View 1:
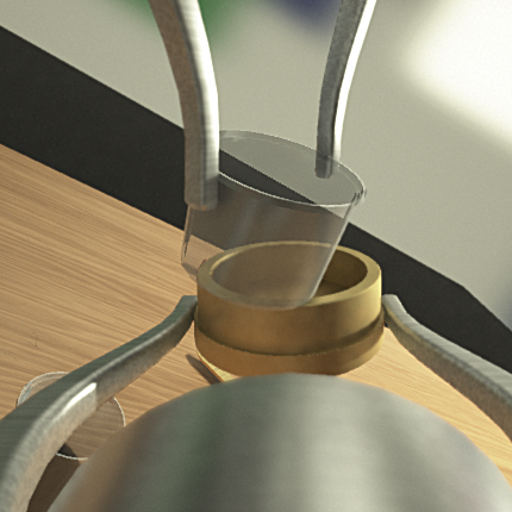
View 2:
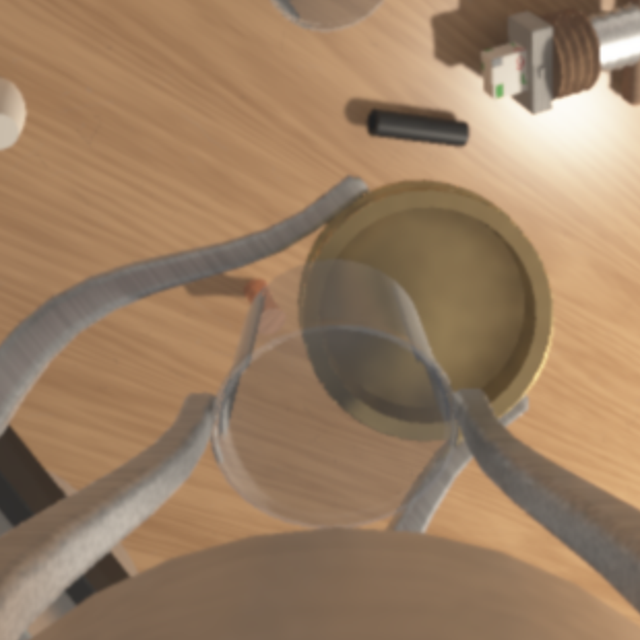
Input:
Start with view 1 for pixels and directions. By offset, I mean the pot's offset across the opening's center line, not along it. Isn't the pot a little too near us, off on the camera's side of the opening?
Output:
Yes
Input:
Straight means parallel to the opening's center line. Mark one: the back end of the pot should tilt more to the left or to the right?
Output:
left
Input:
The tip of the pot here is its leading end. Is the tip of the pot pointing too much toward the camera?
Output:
No
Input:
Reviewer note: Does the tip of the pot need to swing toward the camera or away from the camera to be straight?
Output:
The tip needs to swing 12° toward the camera.
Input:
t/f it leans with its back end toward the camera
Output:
true
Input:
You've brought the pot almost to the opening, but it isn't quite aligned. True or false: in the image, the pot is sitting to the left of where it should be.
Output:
True
